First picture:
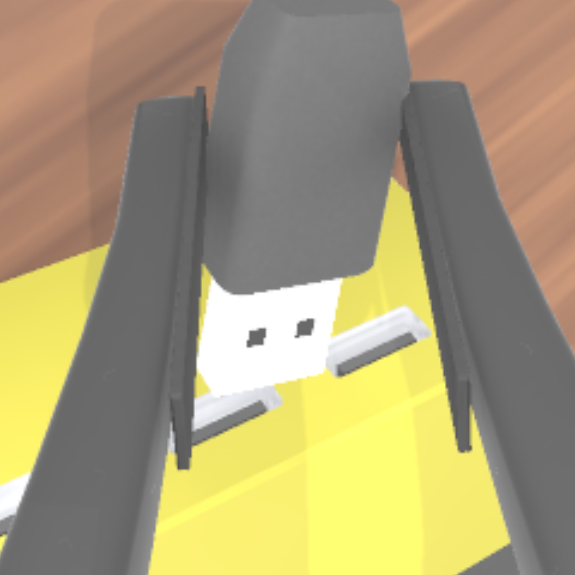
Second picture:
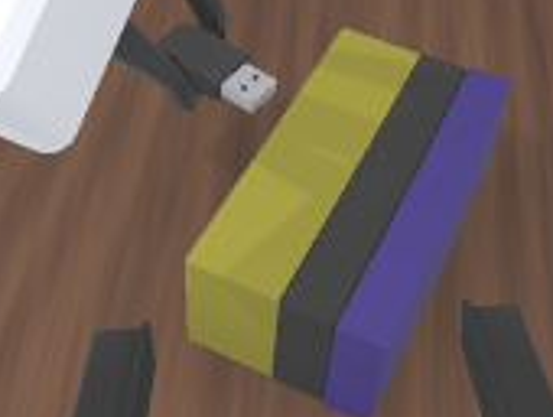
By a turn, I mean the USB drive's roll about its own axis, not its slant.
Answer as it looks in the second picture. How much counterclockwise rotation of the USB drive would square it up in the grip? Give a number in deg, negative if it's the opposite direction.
28.0

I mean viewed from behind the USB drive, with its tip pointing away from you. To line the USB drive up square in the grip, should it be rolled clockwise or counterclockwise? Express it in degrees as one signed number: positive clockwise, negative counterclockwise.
28.0

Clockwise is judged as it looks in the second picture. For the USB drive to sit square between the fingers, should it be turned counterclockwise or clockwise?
counterclockwise

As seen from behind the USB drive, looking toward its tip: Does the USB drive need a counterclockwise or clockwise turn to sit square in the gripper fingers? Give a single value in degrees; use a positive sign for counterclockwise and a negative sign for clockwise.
-28.0

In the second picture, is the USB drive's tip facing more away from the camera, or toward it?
toward
